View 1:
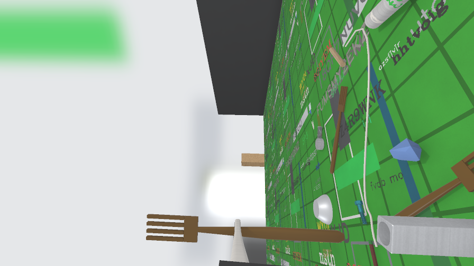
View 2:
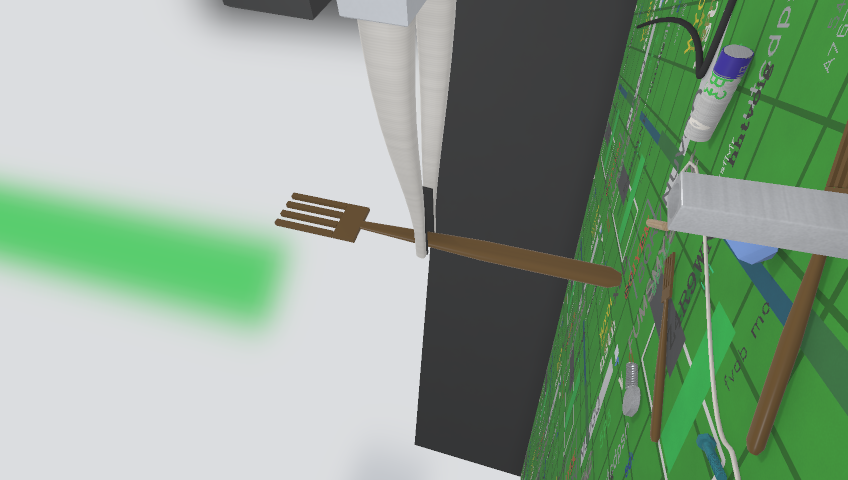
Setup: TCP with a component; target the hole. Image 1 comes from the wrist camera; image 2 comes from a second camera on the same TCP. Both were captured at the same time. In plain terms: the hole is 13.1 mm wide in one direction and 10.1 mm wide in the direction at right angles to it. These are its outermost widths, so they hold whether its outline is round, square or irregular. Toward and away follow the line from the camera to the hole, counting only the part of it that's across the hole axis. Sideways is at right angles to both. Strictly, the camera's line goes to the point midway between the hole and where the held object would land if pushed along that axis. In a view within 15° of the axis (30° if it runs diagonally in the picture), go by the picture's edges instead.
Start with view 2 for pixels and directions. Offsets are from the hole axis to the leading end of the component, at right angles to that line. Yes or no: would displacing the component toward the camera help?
Yes
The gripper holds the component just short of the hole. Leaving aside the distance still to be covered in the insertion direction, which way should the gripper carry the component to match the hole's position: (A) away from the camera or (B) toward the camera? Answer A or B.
B
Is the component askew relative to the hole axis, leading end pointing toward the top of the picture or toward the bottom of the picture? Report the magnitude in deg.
1° down
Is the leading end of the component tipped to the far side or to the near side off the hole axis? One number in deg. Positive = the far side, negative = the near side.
0
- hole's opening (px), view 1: [384, 233]
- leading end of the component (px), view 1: [343, 236]
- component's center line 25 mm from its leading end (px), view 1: [308, 235]
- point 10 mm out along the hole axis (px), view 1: [366, 232]
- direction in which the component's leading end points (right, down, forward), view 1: [1.00, 0.04, -0.02]
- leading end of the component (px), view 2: [620, 279]
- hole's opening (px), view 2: [673, 200]
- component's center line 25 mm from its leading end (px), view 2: [552, 265]
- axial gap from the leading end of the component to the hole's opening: 9 mm
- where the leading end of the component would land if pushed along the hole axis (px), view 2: [646, 284]
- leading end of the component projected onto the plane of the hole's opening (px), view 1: [356, 237]
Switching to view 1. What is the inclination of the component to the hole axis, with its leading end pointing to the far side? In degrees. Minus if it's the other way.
1
